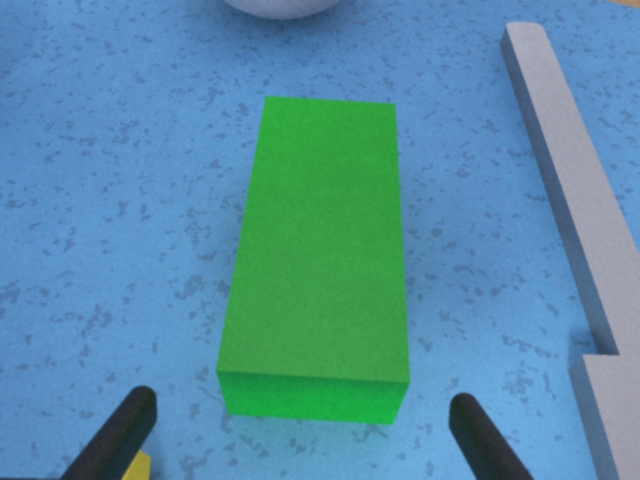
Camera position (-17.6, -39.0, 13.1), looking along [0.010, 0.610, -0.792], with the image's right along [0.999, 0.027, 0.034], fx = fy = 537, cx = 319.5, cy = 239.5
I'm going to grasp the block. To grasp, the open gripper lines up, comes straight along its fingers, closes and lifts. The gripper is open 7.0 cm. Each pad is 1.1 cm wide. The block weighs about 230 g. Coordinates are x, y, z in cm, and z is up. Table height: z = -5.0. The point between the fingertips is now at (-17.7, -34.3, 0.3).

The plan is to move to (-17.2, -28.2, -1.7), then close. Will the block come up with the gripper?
Yes.

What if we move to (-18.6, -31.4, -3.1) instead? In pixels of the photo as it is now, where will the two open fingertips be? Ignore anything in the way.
(169, 357) and (385, 362)

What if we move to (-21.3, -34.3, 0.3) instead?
(8, 400) and (299, 406)

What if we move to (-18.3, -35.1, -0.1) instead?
(129, 446) and (423, 451)

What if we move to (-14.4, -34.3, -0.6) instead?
(294, 423) and (566, 428)

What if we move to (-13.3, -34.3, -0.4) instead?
(339, 422) and (613, 428)
